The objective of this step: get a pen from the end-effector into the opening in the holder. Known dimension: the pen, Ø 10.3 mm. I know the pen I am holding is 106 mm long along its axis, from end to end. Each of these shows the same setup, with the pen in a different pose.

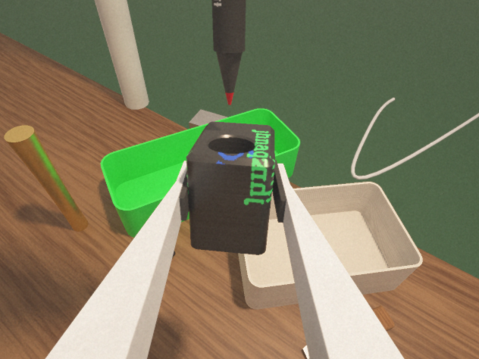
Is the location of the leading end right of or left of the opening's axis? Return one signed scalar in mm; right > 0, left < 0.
-1.1
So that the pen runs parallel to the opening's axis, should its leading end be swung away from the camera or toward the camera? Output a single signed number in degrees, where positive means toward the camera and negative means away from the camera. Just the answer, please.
4
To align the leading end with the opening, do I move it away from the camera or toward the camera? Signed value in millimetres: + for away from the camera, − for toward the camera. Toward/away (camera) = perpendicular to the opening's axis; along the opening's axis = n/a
-9.8
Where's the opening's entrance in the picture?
(231, 143)

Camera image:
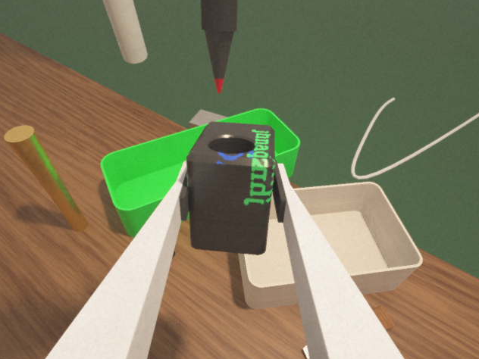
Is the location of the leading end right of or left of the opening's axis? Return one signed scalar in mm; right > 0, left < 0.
-4.5
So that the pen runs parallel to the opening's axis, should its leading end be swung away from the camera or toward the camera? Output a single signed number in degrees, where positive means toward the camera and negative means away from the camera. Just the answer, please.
0
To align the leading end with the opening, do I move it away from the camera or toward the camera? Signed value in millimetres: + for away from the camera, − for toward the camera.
-0.6
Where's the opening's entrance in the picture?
(231, 143)

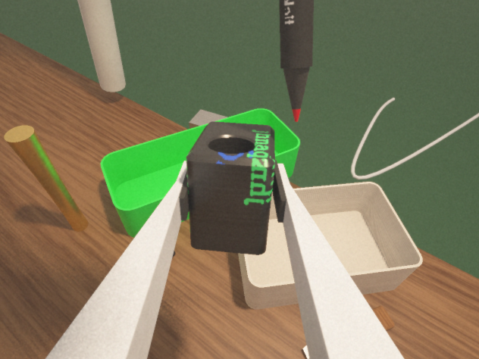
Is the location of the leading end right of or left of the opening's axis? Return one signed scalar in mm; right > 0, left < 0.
21.8
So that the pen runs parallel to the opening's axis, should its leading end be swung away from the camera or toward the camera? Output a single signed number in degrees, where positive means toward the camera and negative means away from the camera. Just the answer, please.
-4
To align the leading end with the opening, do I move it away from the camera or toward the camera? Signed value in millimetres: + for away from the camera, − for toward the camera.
-7.2
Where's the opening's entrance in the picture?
(231, 143)

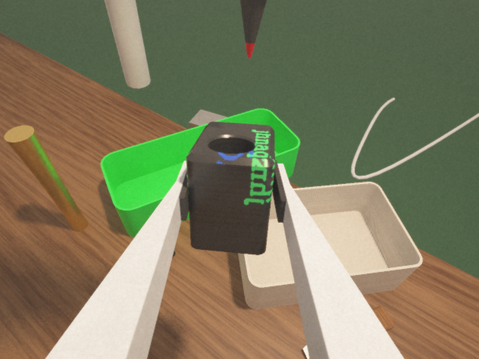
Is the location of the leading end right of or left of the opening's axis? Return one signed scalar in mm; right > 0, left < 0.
4.7
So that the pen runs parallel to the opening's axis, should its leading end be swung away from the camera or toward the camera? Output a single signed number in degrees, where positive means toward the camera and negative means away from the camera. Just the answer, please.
2
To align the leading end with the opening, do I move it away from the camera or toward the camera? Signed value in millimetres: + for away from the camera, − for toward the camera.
-7.7
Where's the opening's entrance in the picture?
(231, 143)

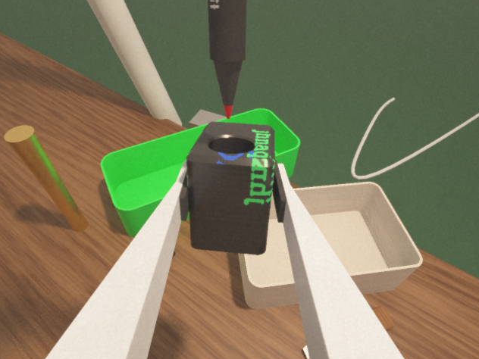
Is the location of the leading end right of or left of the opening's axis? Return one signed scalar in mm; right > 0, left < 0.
-1.3
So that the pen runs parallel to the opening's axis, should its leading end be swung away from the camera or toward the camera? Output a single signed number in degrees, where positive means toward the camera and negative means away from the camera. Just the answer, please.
2
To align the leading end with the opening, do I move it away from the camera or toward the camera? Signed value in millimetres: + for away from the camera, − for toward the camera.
3.6
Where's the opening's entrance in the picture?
(231, 143)
